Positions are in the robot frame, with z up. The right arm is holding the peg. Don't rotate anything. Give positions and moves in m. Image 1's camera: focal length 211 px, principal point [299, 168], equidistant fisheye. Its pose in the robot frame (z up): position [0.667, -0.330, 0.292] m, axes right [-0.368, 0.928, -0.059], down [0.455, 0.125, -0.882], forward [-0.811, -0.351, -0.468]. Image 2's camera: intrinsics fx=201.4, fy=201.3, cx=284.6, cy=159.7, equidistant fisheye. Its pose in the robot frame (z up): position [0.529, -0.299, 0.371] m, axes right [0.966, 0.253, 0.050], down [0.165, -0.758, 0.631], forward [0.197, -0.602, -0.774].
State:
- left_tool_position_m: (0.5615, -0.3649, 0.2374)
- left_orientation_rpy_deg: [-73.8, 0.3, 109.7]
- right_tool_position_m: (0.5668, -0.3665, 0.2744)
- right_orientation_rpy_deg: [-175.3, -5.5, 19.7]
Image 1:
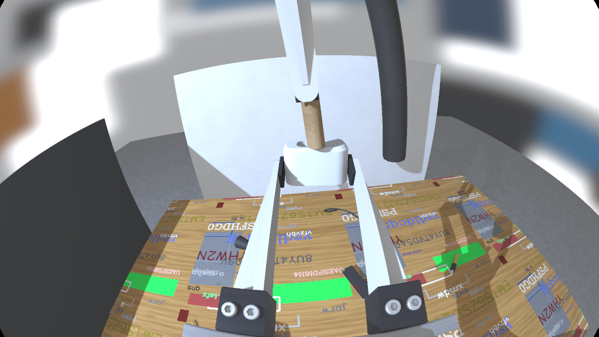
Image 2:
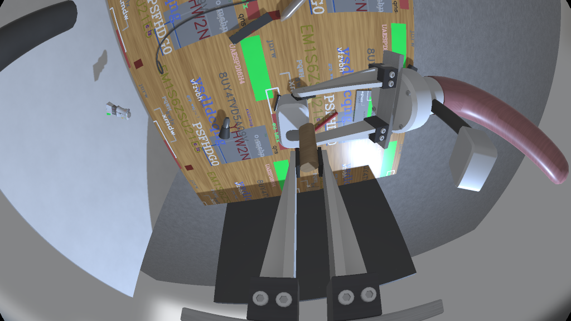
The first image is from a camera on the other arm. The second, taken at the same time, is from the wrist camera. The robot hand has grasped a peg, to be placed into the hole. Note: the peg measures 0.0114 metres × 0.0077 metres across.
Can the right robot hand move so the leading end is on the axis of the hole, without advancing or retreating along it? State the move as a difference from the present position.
(-0.0063, -0.0087, -0.0009)
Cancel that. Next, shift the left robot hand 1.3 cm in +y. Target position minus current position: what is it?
(0.0000, 0.0130, 0.0000)
